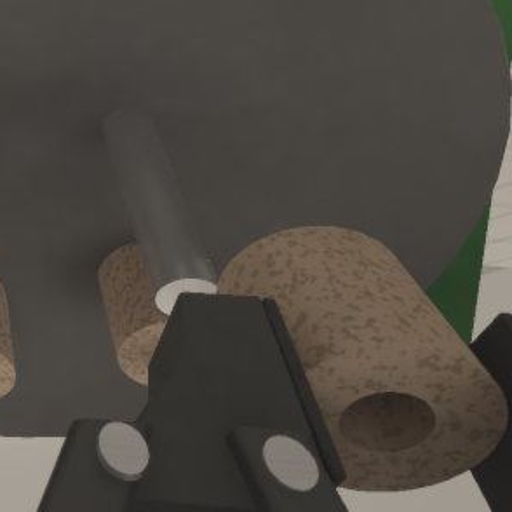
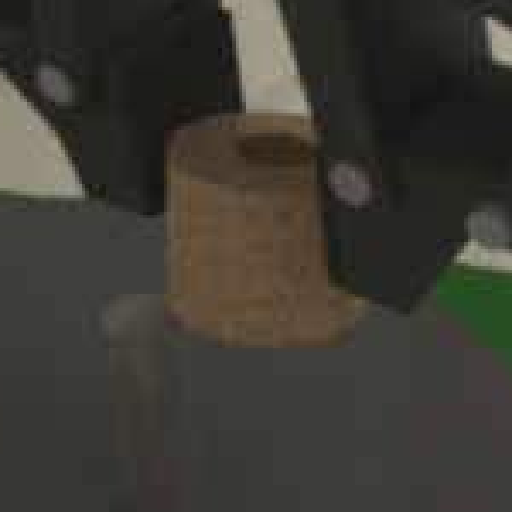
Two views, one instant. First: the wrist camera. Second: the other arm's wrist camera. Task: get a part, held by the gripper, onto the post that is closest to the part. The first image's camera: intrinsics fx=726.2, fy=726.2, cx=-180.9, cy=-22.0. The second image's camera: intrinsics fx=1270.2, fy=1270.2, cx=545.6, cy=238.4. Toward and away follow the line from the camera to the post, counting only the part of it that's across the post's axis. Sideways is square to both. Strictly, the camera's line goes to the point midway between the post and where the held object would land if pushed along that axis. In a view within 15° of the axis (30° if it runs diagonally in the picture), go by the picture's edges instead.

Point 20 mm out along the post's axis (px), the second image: x=126, y=175
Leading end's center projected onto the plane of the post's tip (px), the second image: x=271, y=318
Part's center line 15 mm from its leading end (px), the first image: x=367, y=391
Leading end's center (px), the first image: x=307, y=293
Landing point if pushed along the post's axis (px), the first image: x=296, y=271
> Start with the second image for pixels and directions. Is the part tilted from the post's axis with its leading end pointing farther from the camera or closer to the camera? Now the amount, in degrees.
Closer, 7.7°
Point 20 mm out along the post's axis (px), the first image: x=238, y=441
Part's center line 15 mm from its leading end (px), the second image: x=273, y=181
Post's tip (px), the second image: x=144, y=316
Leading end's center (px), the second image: x=269, y=296
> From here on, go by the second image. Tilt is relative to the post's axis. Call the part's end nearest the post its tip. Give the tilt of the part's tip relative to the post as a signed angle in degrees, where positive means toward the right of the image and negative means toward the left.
-4.8°
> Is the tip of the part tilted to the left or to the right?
The tip is tilted to the left.
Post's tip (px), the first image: x=188, y=298
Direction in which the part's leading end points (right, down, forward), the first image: [0.14, -0.38, 0.91]
